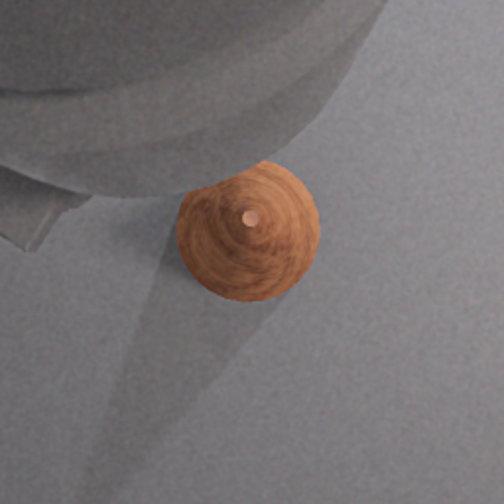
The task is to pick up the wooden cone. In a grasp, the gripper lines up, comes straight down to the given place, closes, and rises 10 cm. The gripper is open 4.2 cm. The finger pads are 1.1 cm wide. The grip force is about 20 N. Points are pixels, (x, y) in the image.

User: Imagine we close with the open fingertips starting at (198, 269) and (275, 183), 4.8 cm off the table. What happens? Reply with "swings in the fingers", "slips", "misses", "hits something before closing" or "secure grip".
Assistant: secure grip
